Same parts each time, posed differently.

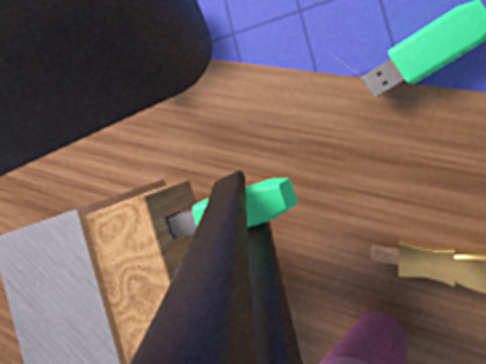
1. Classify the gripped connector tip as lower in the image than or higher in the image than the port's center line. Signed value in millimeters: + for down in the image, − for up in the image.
0.3

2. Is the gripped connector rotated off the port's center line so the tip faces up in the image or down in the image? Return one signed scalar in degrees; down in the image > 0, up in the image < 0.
0

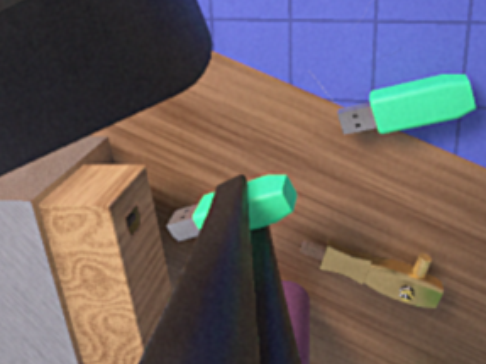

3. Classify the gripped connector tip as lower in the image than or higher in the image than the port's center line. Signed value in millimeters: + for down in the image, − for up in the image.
1.6

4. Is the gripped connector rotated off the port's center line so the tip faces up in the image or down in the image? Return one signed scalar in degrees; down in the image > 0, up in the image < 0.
15

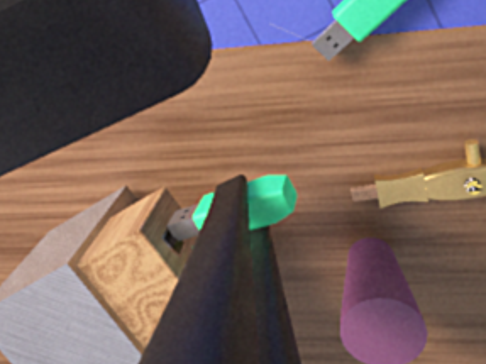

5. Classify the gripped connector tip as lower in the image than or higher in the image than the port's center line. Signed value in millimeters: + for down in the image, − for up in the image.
-3.5

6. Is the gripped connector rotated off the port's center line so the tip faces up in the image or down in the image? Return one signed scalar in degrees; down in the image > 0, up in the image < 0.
-10

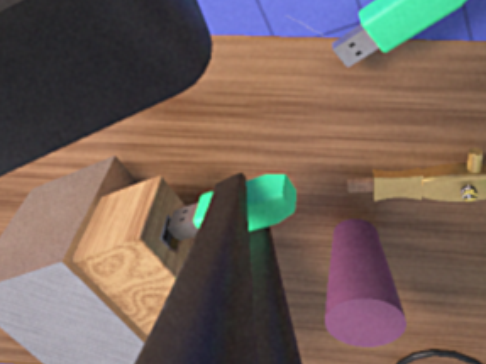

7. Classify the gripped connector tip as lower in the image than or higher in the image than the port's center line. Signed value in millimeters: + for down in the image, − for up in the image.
-2.2

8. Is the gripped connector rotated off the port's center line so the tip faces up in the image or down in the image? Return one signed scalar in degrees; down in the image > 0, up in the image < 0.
-1

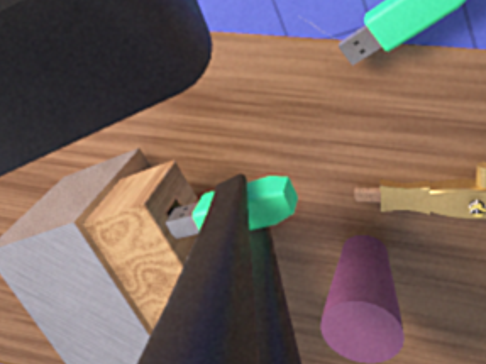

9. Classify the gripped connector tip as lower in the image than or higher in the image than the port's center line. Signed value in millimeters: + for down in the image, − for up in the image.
3.0

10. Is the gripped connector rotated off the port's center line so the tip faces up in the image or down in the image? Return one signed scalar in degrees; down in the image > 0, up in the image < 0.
-2

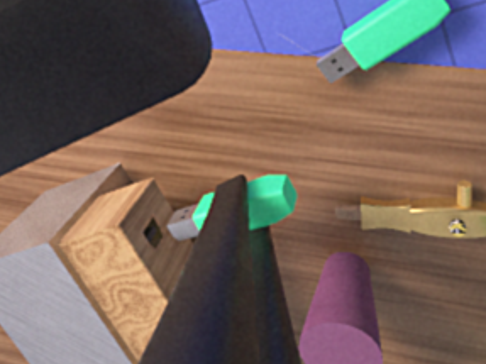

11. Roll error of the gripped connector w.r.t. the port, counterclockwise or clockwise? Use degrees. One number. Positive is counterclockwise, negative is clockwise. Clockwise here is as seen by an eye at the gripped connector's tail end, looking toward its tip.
0

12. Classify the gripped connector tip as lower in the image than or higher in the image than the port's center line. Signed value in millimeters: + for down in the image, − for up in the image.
0.0

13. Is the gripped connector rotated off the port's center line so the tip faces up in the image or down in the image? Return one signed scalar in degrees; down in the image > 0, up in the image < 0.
0

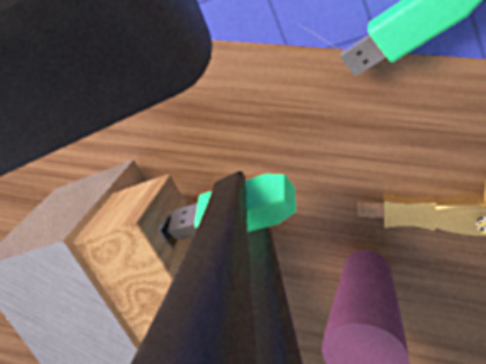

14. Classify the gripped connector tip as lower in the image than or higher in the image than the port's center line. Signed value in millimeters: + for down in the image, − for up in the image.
-1.0

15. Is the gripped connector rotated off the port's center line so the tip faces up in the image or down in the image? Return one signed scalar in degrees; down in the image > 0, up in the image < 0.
0

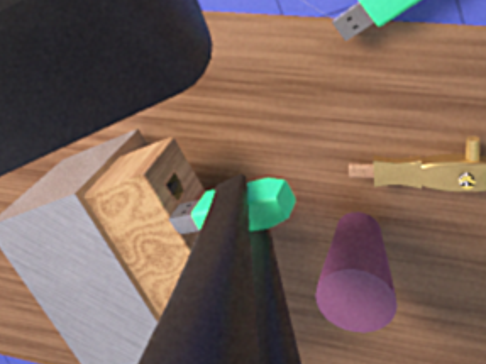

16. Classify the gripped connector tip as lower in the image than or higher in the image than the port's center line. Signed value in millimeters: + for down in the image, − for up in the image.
11.1

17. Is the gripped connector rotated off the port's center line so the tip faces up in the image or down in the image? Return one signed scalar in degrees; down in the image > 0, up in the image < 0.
-4
